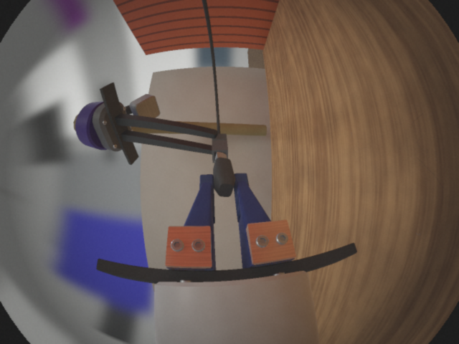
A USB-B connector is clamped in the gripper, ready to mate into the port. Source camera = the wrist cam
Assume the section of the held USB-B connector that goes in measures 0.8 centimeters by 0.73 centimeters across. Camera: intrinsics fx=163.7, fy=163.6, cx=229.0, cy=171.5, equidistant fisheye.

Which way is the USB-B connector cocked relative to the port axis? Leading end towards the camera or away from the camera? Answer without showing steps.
away
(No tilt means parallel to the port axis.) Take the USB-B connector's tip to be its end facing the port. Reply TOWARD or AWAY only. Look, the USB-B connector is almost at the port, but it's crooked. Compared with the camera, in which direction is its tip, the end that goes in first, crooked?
AWAY
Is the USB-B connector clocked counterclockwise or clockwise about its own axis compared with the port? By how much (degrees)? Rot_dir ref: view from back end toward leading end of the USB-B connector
Can't tell exactly from this view: probably between 32° clockwise and 1° clockwise. I'd look again from closer, or from another side.
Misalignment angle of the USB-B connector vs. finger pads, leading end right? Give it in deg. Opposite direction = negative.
-2
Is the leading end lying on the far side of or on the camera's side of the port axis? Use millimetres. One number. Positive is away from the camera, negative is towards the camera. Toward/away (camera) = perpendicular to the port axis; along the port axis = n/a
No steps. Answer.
-4.5
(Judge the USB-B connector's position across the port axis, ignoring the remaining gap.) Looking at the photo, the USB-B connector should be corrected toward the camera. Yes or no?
No
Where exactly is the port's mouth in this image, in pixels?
(220, 156)
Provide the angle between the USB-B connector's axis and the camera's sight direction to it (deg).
30
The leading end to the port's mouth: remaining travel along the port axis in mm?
5.8 mm
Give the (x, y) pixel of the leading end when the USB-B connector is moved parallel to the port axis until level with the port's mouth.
(220, 152)
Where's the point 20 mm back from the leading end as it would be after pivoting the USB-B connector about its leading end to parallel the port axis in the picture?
(221, 177)
